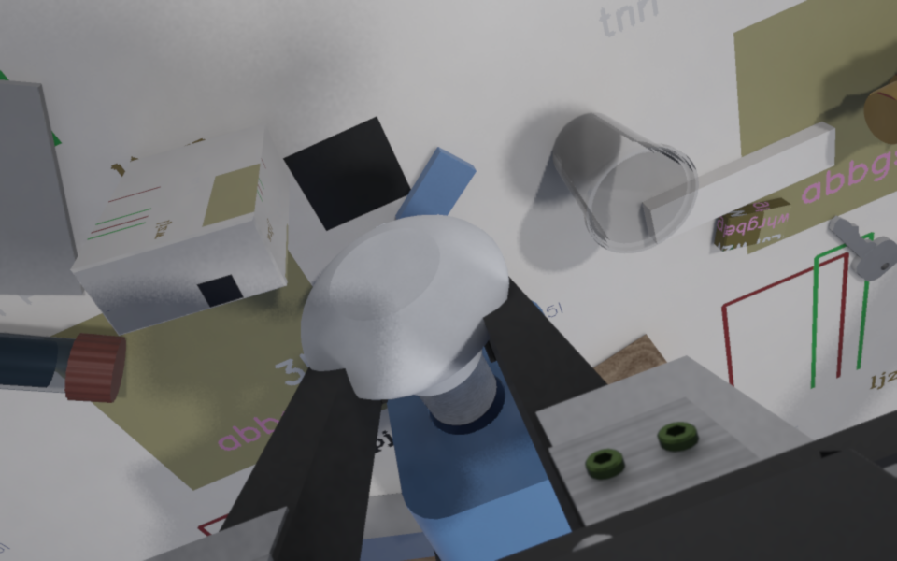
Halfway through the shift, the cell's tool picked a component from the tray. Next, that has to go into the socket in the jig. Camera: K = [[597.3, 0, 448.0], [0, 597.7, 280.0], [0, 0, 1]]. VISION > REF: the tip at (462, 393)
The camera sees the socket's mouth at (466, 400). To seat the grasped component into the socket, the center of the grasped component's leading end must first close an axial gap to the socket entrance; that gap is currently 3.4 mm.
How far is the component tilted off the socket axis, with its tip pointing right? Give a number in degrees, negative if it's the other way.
6

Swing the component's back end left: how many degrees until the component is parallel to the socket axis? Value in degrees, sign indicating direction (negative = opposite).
-6

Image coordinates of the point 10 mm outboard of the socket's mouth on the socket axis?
(457, 380)

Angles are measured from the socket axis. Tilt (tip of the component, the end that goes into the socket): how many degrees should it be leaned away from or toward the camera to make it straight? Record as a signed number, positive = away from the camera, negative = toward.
-7°

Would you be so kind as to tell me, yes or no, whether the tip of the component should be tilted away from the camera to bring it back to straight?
No

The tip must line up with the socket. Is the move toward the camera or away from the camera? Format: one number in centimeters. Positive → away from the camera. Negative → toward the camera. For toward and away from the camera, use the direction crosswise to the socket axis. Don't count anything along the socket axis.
-0.03

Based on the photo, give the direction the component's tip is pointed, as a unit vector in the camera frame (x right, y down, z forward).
[0.35, 0.64, 0.69]

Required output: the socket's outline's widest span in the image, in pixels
79

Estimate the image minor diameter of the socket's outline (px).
59

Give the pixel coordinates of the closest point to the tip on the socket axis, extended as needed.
(463, 394)

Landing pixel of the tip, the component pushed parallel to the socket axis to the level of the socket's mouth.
(465, 400)

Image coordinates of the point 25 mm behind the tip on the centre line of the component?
(434, 349)

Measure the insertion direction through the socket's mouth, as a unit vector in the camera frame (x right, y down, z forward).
[0.29, 0.75, 0.59]

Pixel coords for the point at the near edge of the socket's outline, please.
(478, 429)

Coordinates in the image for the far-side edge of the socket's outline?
(455, 374)
